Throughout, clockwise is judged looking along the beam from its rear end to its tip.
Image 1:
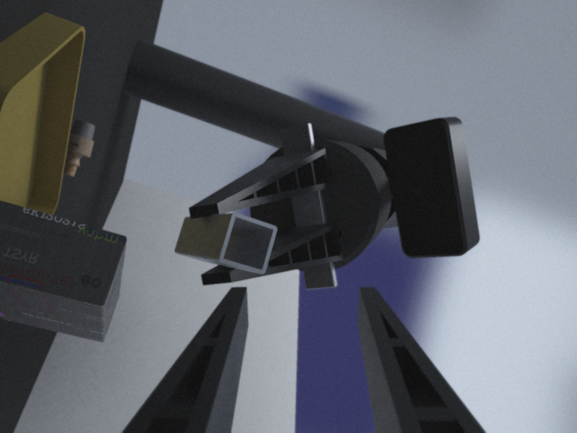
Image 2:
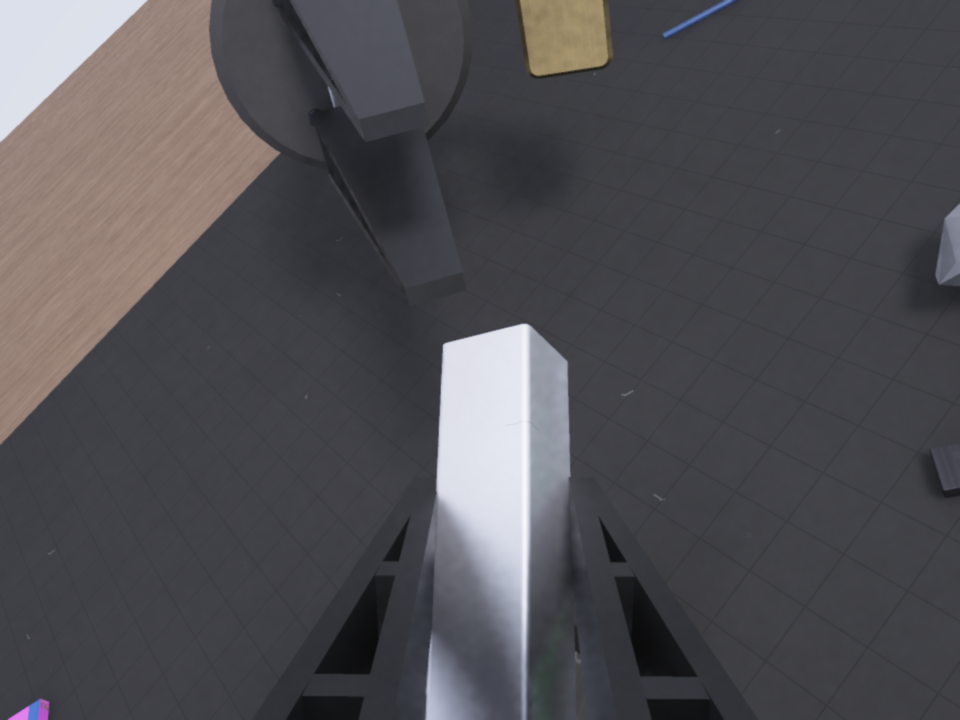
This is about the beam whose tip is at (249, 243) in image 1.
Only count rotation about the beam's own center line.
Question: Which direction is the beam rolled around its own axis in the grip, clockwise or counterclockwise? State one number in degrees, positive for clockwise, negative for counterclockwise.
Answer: -28
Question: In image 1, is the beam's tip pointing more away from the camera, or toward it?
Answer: toward
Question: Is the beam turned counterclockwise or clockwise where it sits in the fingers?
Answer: counterclockwise
